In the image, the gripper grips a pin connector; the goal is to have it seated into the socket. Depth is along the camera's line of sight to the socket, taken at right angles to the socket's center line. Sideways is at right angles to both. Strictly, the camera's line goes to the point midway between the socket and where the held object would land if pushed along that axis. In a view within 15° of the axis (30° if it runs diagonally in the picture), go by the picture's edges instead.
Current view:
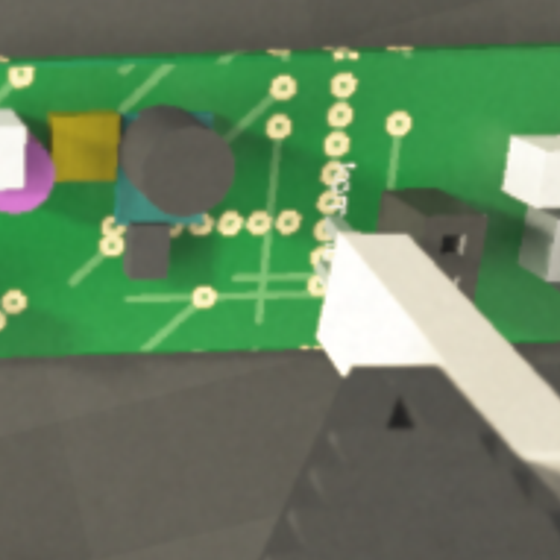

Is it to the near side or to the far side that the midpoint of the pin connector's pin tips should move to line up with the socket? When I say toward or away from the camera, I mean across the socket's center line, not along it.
far side

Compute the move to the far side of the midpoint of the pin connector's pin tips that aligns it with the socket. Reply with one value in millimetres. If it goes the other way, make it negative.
11.2

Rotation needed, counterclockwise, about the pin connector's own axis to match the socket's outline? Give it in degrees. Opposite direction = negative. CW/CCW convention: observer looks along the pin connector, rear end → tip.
2

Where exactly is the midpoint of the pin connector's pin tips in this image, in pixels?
(327, 244)

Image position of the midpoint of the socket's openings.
(449, 266)

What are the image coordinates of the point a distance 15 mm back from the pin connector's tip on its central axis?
(404, 341)

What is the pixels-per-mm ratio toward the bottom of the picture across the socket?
13.5

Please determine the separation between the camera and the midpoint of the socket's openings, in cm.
11.2 cm

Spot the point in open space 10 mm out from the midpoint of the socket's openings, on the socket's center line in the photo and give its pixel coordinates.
(516, 312)

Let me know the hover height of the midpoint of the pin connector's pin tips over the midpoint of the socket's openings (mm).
3.8 mm

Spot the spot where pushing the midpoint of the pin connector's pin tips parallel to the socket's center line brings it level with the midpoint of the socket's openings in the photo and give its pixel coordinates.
(308, 228)
